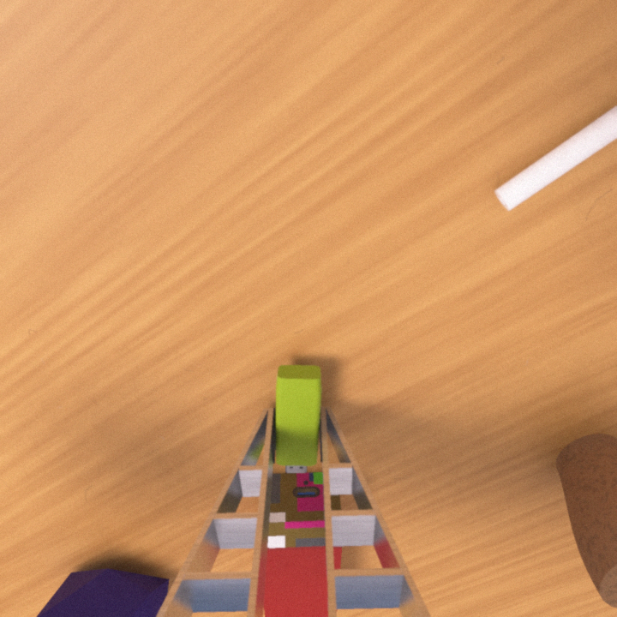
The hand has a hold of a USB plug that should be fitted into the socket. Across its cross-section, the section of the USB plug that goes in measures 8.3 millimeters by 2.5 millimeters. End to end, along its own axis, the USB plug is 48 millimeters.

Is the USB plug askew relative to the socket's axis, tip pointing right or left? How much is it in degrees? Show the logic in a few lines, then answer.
Tip at [296, 470]
30 mm back along its center line: [297, 412]
If it were straight, that would be at [295, 412]
The difference has a component of 2.3 px right
At about 2.9 px/mm, that's 2.3 / 2.9 = 0.8 mm
Its back end leans asin(0.8 / 30) = 2° that way, so its tip points left
=> left, 2 degrees
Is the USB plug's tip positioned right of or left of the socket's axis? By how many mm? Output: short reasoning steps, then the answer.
Tip at [296, 470], socket at [306, 492]
Gap along the axis ≈ 12.4 mm
Pushed straight in, it lands at [296, 491]
Its miss has a component of 10.2 px left
Scale that way ≈ 2.55 px/mm
Offset = 10.2 / 2.55 = 4.0 mm
=> left, 4.0 mm
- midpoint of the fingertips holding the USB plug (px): [297, 418]
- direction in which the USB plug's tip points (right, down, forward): [-0.04, 0.85, 0.52]
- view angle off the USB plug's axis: 39 degrees
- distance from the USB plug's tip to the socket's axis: 4.0 mm
